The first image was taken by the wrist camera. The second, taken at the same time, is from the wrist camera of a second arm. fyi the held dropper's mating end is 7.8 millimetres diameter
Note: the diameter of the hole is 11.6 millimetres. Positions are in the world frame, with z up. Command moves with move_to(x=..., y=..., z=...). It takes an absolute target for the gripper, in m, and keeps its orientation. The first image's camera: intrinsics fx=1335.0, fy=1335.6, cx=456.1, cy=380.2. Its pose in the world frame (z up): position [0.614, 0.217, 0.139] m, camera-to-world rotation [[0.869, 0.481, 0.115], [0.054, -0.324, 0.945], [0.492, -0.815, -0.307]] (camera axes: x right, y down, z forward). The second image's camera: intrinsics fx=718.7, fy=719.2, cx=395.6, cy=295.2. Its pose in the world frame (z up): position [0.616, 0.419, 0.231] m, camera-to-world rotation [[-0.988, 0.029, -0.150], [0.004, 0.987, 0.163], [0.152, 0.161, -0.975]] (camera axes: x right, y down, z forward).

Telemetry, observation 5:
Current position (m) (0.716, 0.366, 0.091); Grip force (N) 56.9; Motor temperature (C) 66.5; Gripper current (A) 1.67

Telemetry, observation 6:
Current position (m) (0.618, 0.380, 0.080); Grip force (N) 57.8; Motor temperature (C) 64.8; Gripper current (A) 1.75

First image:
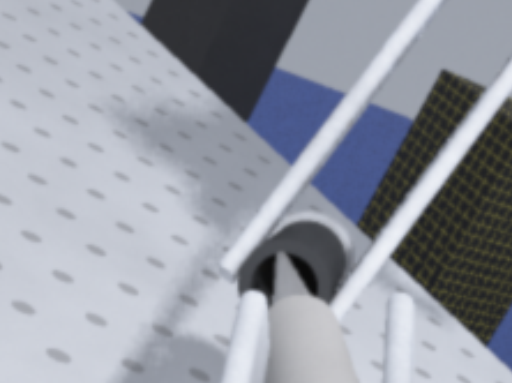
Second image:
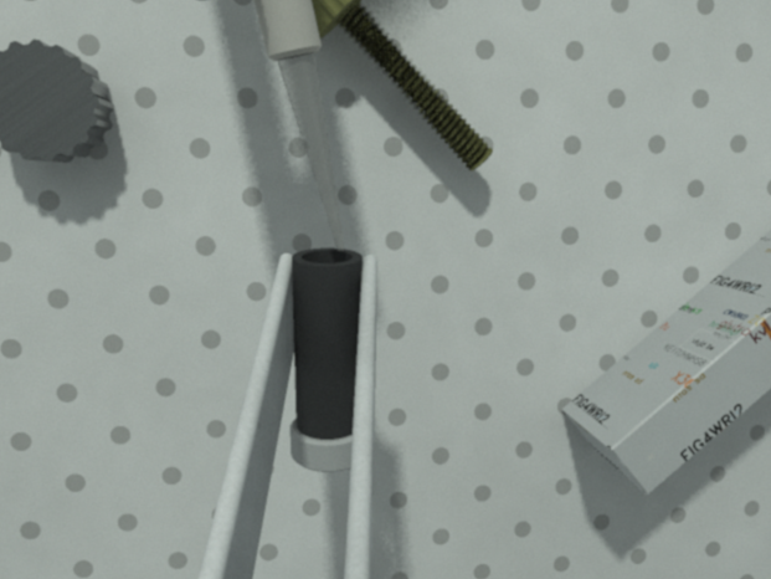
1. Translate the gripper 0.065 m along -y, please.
move_to(x=0.618, y=0.315, z=0.080)

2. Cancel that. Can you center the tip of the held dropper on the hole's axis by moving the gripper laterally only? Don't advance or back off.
move_to(x=0.621, y=0.379, z=0.075)
